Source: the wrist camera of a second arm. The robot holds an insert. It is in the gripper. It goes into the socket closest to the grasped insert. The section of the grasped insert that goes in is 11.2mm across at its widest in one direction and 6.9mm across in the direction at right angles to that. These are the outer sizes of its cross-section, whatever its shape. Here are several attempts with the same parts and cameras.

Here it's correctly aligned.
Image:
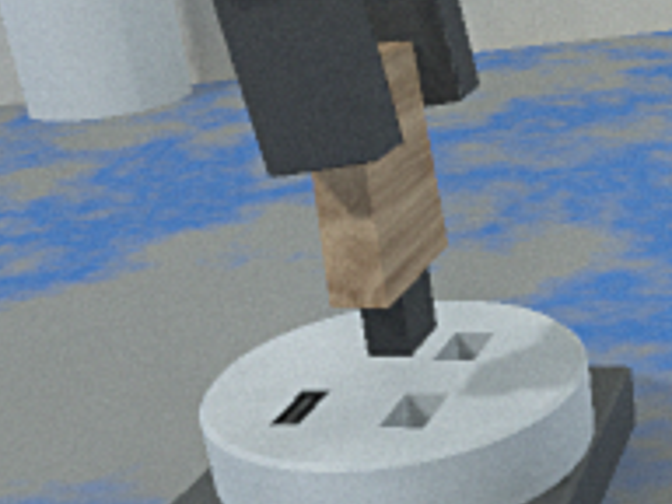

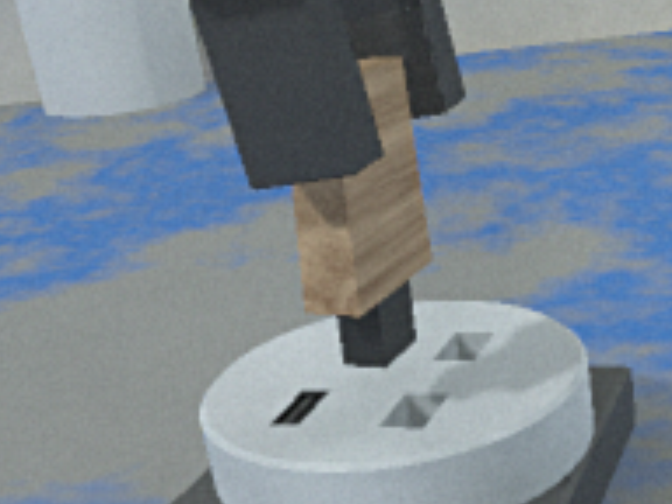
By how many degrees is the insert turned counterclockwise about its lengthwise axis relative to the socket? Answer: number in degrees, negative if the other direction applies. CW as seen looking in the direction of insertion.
-3
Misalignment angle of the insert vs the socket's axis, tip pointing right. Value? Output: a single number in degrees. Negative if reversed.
-2
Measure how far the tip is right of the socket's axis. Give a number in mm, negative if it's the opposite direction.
-3.6
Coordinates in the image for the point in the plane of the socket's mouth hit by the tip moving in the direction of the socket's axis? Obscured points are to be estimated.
(390, 409)
